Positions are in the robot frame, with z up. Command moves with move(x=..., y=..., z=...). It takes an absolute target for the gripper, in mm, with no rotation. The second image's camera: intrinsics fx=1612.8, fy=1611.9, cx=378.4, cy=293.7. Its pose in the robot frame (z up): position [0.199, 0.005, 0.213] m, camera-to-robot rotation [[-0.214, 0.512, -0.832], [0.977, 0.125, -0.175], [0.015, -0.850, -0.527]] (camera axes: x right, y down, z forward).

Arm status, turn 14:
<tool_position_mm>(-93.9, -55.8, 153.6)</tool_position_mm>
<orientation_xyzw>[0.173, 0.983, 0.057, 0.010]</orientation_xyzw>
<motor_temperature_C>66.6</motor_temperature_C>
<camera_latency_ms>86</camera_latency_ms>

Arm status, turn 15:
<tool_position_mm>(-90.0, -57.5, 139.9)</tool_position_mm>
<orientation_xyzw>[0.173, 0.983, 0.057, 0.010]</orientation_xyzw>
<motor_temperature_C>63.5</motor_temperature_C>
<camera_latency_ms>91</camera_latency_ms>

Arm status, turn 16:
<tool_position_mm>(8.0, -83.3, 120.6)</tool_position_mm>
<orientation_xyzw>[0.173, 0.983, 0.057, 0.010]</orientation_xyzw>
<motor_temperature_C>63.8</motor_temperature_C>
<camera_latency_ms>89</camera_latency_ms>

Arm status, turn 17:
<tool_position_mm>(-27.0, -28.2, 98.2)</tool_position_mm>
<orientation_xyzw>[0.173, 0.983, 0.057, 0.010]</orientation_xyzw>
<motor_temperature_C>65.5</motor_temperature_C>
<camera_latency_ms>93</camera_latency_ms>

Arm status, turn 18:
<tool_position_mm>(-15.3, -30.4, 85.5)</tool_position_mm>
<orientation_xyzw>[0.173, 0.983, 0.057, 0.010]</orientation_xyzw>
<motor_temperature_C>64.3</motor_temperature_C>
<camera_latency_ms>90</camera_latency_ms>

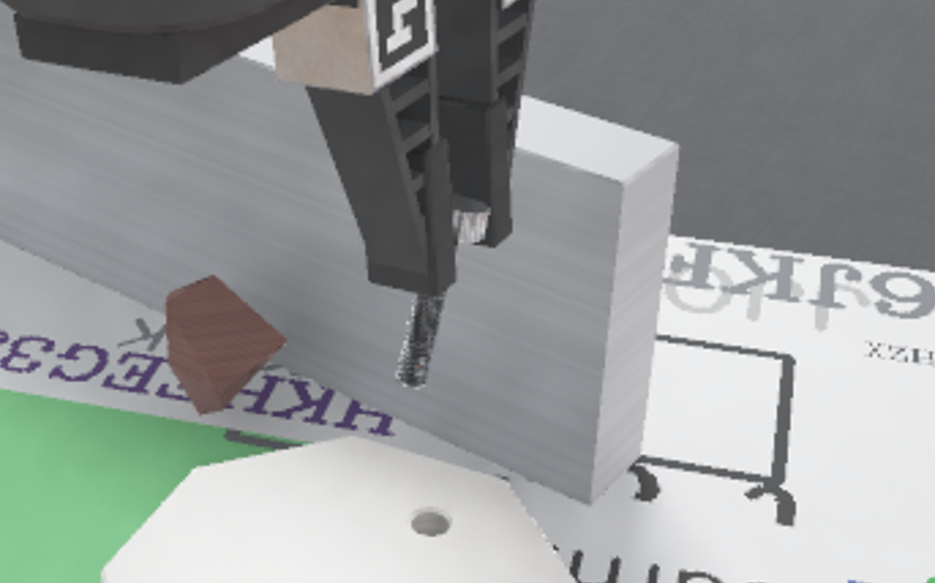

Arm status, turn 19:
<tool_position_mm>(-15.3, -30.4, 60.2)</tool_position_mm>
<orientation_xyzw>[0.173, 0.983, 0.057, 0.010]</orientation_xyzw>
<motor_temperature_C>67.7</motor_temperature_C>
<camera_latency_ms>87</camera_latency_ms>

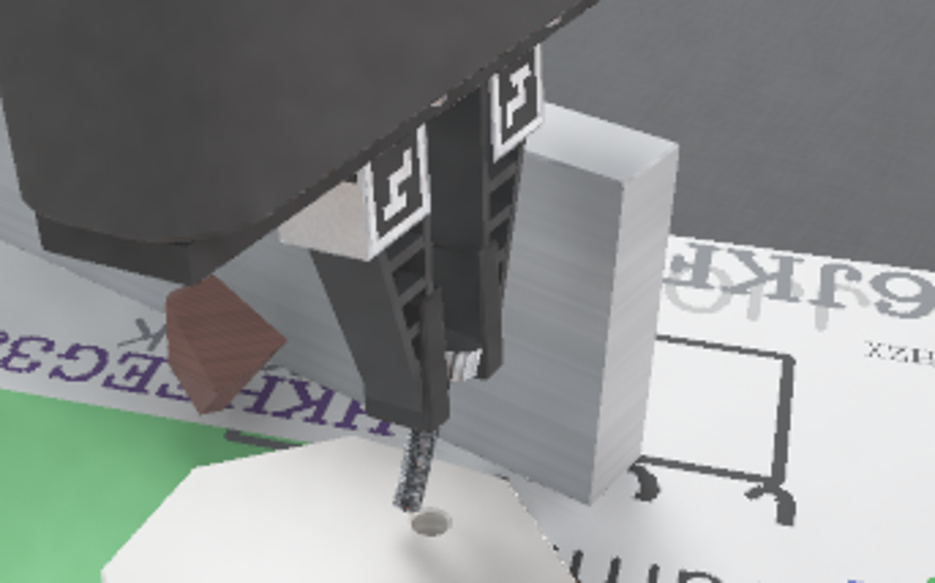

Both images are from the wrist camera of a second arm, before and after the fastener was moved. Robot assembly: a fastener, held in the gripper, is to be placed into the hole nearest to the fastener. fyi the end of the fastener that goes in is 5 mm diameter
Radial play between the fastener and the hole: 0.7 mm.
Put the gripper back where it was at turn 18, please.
move(x=-15.3, y=-30.4, z=85.5)

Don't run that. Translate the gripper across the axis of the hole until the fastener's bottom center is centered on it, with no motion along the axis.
move(x=-17.8, y=-26.7, z=60.2)
